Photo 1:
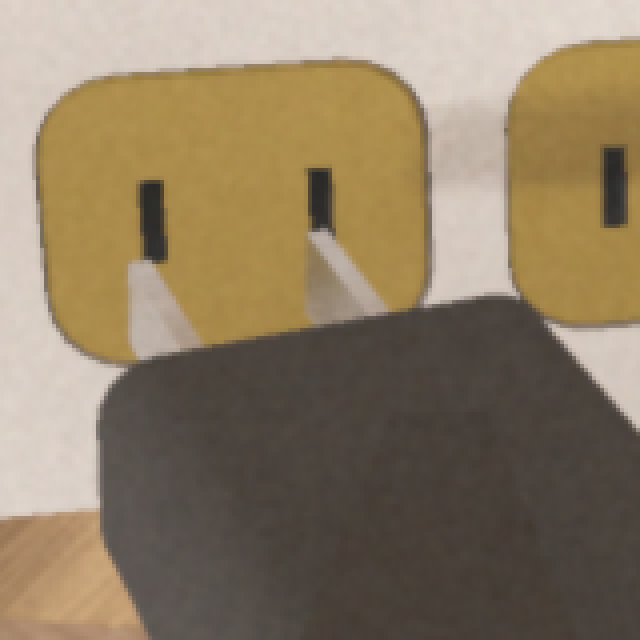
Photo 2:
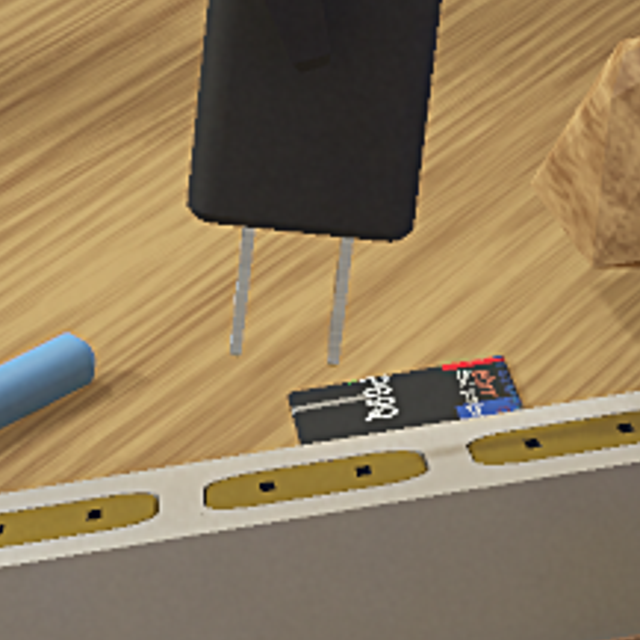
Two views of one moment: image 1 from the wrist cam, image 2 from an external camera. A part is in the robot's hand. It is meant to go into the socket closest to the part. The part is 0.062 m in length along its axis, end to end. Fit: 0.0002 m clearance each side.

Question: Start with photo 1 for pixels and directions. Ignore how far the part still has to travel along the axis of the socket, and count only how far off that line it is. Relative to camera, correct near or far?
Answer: Far

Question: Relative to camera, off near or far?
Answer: Near

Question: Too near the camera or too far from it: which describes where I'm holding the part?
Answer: Too near the camera.

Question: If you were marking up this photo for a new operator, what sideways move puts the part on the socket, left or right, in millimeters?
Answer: Right, 1.5 mm

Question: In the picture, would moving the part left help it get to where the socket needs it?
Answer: No

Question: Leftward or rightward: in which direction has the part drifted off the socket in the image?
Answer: Leftward

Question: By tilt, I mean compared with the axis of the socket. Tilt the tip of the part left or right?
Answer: Right

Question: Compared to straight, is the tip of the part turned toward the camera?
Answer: Yes

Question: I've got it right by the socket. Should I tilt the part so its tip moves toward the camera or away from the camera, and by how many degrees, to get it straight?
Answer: Tip away from the camera, 9°
